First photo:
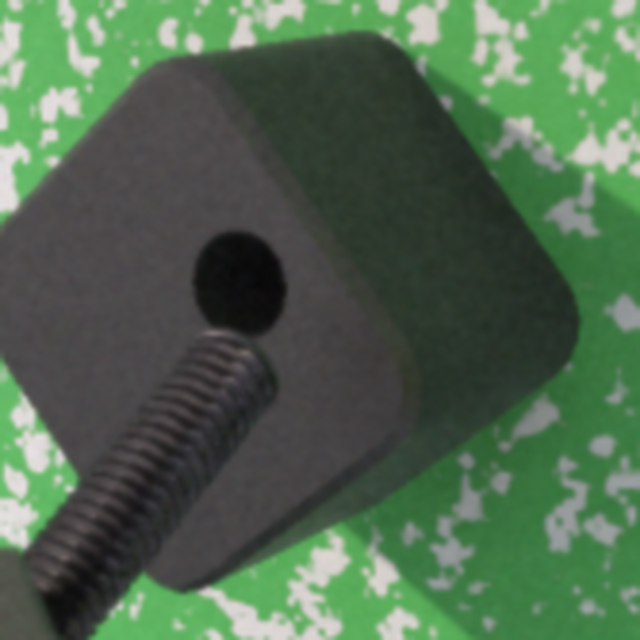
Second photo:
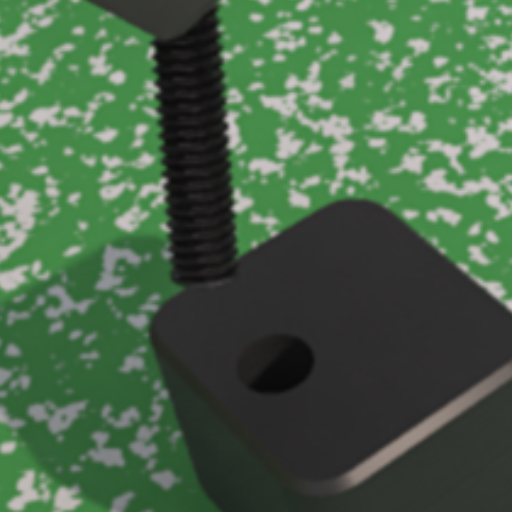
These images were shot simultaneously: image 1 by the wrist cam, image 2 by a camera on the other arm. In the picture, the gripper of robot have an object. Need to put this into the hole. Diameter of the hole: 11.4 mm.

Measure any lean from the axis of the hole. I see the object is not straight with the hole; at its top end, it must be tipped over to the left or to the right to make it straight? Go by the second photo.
It must be tipped to the left.

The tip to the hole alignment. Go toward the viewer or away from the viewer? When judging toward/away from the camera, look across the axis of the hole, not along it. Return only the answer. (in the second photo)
toward

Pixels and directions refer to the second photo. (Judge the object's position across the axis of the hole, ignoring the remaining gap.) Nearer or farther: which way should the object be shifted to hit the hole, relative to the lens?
Nearer

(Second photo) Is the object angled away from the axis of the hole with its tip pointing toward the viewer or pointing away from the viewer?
toward

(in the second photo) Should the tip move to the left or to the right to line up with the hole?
right
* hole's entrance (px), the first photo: (238, 285)
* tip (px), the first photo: (237, 365)
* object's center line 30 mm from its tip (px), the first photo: (67, 581)
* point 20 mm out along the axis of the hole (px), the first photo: (123, 320)
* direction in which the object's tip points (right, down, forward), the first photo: [0.57, -0.71, 0.41]
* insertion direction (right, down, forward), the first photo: [0.65, -0.30, 0.70]
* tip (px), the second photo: (205, 278)
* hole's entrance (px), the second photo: (275, 363)
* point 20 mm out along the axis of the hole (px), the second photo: (251, 267)
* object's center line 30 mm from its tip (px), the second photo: (188, 63)
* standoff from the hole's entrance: 13 mm
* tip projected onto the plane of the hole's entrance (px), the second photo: (223, 339)
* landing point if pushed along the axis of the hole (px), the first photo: (308, 340)

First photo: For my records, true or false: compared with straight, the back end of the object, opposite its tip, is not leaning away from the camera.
False

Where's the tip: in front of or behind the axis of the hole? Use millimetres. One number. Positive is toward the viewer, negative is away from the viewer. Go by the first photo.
6

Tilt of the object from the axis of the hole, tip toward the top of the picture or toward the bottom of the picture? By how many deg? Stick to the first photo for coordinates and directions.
up, 27 degrees
